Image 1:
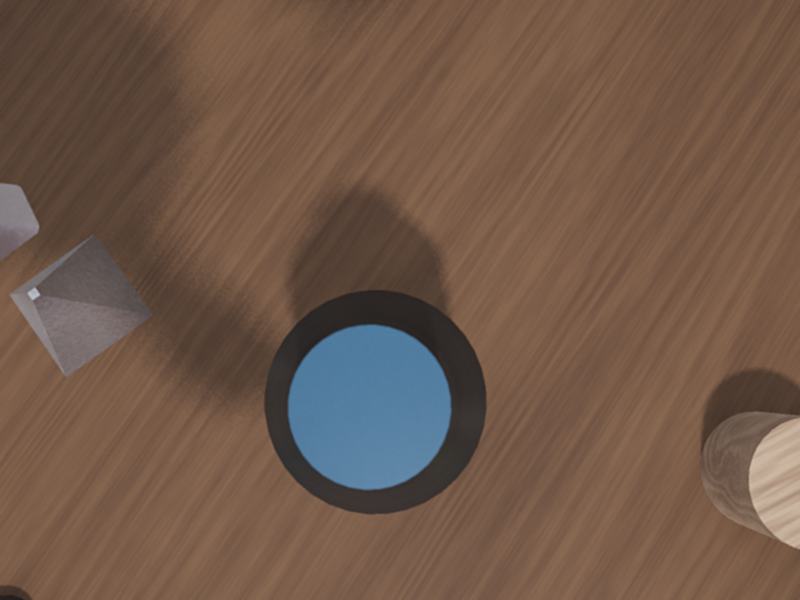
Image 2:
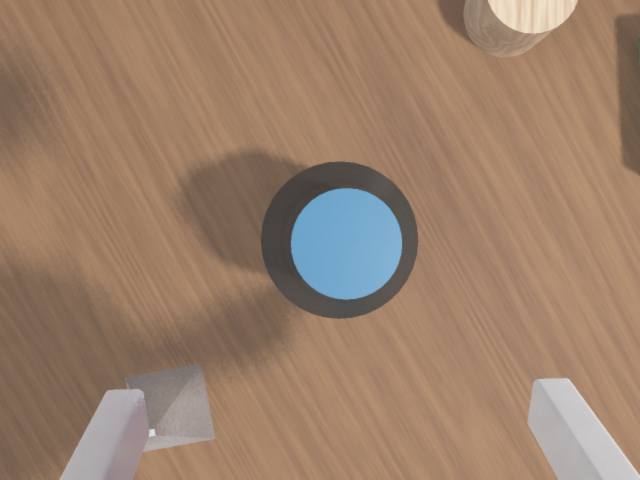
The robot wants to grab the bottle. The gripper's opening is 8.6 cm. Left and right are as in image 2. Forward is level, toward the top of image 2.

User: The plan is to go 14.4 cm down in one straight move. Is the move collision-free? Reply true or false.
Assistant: false
